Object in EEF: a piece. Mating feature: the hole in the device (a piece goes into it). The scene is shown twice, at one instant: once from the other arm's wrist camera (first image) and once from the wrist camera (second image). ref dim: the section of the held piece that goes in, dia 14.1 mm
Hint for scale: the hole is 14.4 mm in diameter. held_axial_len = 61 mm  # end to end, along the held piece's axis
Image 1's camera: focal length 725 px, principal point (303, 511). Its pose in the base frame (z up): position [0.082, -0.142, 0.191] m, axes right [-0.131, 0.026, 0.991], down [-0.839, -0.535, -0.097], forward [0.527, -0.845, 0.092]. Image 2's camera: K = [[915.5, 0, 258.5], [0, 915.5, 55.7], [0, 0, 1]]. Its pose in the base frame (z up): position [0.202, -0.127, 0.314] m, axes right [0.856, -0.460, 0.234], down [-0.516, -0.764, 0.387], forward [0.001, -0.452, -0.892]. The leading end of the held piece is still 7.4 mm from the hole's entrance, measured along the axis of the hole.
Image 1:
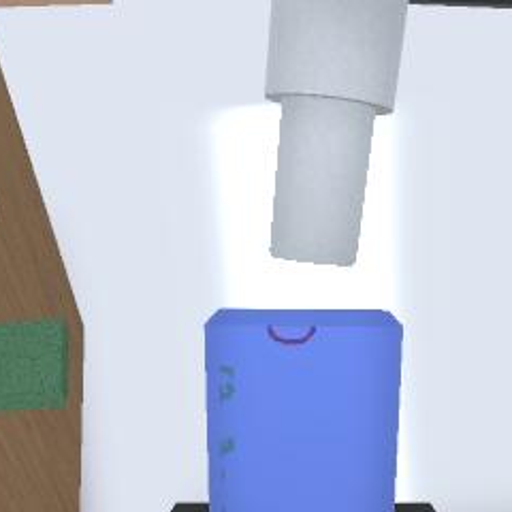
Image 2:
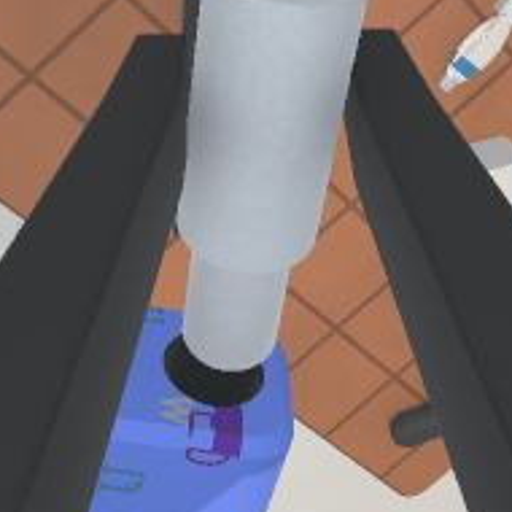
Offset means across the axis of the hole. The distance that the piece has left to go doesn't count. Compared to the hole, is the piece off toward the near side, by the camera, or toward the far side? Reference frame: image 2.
Toward the near side, 0.8 mm.

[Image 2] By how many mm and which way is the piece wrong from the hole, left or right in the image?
0.7 mm right

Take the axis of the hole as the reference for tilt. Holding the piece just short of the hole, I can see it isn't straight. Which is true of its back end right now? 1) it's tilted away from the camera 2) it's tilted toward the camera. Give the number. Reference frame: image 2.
2

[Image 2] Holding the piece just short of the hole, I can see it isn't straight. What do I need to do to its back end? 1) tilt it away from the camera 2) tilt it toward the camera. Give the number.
1
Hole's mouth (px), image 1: (306, 309)
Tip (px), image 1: (312, 260)
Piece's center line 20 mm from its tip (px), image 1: (327, 120)
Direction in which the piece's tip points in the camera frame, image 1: [-0.11, 0.91, 0.39]
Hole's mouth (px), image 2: (214, 366)
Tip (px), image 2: (228, 334)
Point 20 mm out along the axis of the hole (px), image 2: (244, 263)
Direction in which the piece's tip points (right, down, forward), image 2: [-0.13, 0.85, 0.51]
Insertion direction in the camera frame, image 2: [-0.24, 0.88, 0.41]
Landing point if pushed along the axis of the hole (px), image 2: (217, 371)
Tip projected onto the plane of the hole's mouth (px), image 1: (311, 309)
